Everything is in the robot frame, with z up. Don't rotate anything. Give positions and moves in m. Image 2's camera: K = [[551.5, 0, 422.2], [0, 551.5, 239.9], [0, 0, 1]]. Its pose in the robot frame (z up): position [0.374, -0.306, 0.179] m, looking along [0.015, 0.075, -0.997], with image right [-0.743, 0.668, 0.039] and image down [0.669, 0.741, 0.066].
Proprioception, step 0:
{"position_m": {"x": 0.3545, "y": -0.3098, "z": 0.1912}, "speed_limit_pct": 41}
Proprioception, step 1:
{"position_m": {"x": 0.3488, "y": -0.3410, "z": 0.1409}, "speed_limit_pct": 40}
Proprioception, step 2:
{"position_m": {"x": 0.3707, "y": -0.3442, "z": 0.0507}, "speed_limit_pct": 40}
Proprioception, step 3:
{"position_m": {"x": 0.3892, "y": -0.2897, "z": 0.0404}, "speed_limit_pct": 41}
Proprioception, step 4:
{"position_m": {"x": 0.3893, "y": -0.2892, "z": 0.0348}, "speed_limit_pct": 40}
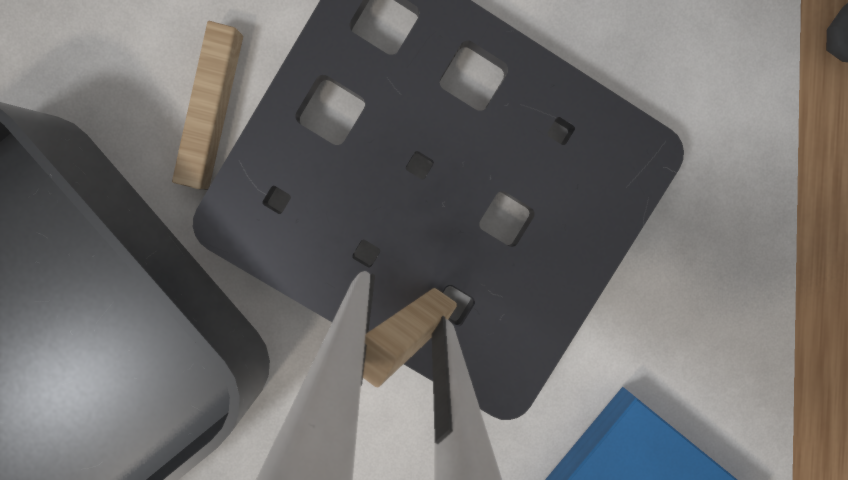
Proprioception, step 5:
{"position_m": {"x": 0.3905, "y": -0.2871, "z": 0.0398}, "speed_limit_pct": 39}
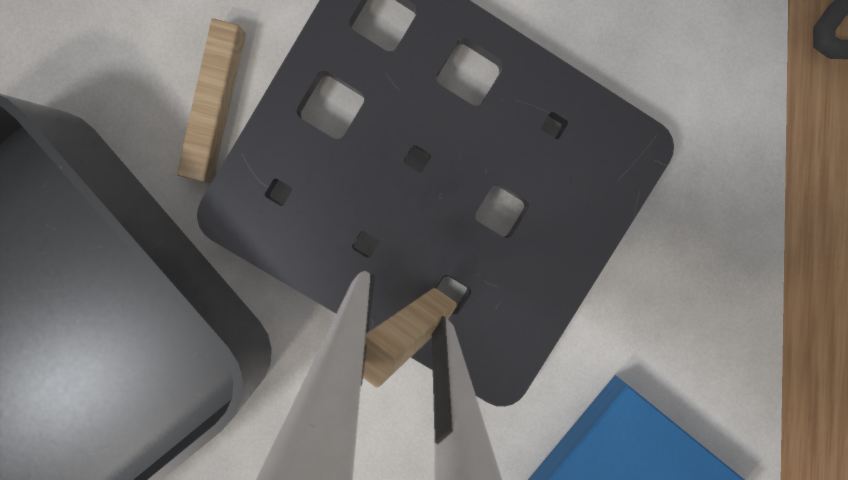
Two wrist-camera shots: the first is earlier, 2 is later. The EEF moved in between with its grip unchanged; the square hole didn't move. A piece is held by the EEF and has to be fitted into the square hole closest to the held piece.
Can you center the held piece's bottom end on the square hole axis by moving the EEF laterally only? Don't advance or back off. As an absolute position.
{"x": 0.3861, "y": -0.2854, "z": 0.0398}
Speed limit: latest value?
39%
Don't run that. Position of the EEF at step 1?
{"x": 0.3488, "y": -0.3410, "z": 0.1409}
